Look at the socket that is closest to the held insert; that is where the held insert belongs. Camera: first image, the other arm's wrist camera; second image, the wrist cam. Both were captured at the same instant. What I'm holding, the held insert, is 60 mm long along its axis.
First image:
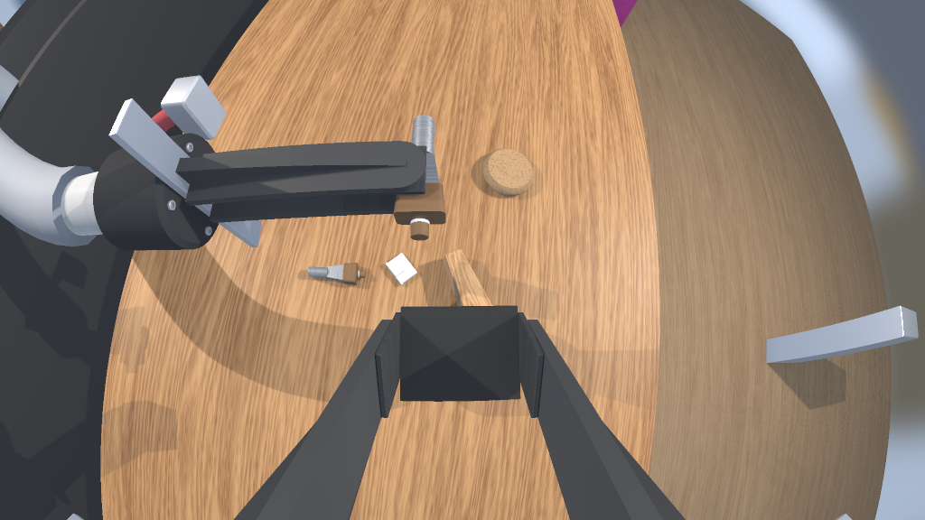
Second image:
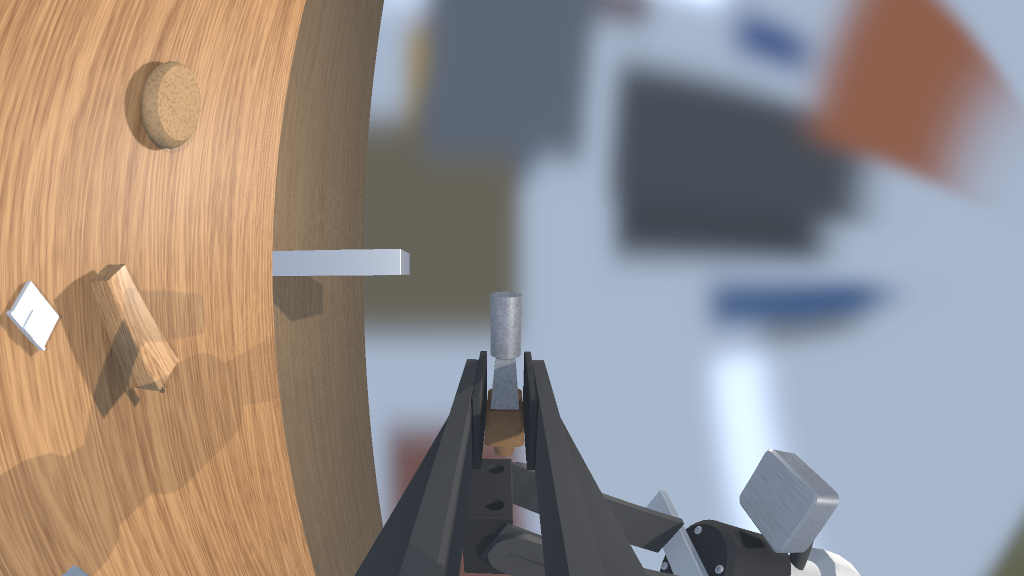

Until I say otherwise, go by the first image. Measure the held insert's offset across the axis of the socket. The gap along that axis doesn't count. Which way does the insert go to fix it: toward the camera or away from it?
Away from the camera, 3.4 mm.
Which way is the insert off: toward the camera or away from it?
Toward the camera, 3.4 mm.
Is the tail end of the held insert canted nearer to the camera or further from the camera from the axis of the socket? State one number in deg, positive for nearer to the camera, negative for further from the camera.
0
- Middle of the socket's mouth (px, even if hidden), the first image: (425, 309)
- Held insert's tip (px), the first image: (419, 237)
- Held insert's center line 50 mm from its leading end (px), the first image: (423, 138)
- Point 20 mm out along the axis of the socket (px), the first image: (425, 261)
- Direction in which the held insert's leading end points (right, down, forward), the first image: [0.01, 0.95, -0.31]
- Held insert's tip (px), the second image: (504, 451)
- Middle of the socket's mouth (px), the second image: (494, 504)
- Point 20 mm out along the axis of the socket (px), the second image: (494, 467)
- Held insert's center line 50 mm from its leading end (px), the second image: (506, 324)
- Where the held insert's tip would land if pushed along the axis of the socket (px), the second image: (503, 508)
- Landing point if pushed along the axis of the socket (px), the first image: (418, 307)
